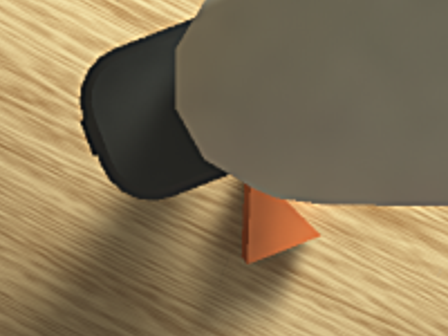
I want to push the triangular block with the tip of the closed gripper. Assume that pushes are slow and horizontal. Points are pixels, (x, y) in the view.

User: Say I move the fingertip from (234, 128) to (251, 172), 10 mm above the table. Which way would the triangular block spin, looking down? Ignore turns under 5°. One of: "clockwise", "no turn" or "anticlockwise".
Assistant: no turn
